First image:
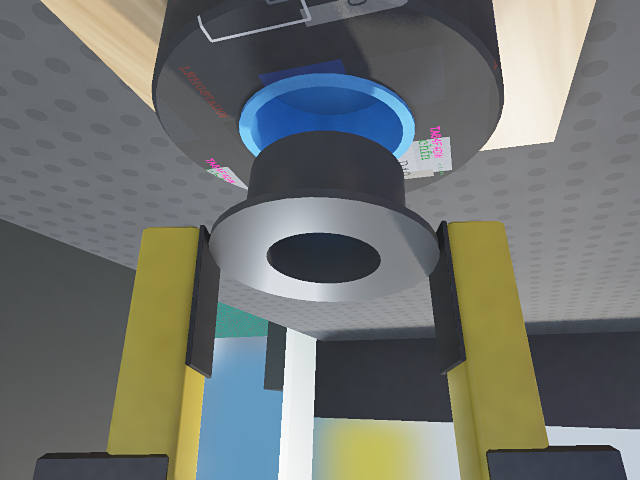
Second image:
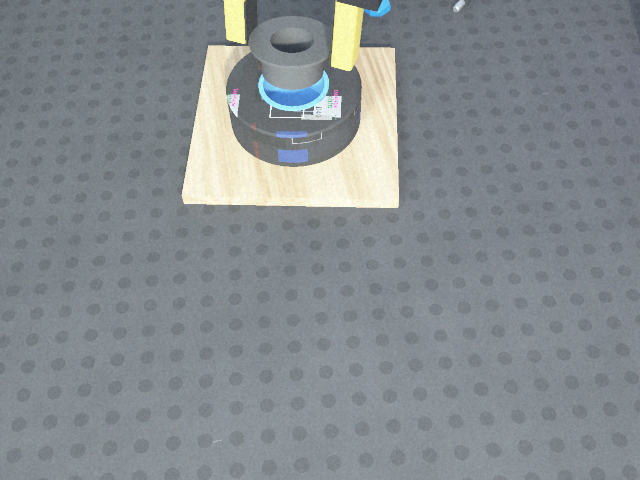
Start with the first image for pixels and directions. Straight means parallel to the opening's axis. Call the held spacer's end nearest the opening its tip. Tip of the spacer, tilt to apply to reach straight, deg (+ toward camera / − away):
8°
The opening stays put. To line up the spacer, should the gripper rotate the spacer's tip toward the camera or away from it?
Rotate the tip 8° toward the camera.
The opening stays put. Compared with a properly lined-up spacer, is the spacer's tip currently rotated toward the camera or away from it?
The tip is rotated 8° away from the camera.
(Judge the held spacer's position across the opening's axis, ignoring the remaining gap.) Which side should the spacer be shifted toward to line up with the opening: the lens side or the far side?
the lens side
